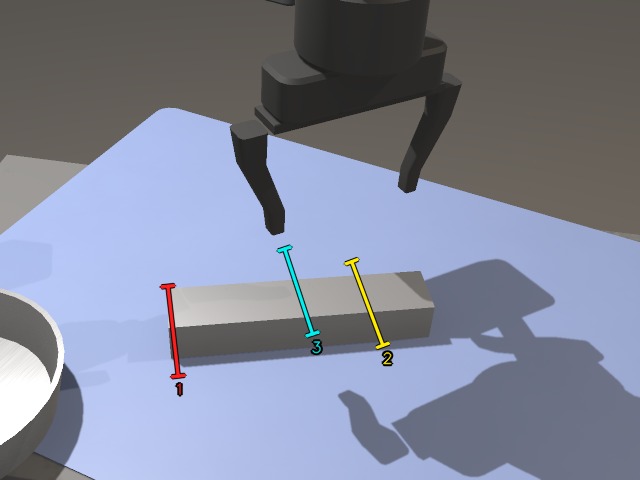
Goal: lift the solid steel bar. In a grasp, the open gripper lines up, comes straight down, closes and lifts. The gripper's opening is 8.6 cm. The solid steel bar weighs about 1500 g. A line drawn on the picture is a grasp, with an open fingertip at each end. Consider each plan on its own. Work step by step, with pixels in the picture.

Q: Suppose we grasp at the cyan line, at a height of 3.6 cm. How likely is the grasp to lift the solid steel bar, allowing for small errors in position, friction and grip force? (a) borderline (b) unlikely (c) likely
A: Open fingertips: (284, 248) and (312, 333)
Way in: clear.
Between the pads: nothing. They close 0.7 cm short of it.
Answer: b

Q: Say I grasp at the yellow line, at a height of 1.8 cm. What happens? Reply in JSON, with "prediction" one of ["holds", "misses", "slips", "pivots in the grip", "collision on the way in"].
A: Open fingertips: (351, 261) and (382, 345)
Way in: clear.
The fingers overlap it by 1.1 cm from their tips.
Width at the pads: 3.7 cm
Once gripped, the pads press on it head-on.
Weight: about 1500 g
Center of mass: (300, 313), 4.8 cm horizontally from the middle of where it's gripped
That's more twist than the pads can resist.
Answer: {"prediction": "pivots in the grip"}
